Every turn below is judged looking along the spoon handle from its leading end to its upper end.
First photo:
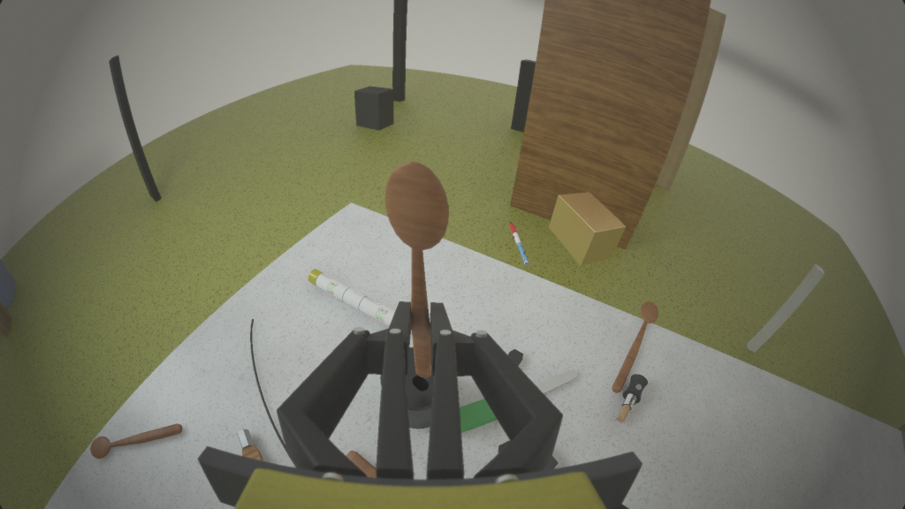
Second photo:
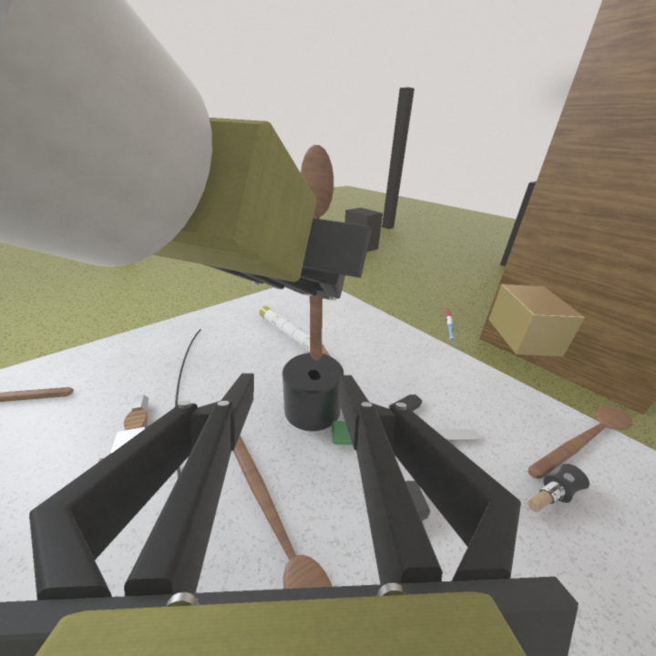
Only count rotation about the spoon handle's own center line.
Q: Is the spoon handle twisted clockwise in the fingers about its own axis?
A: no
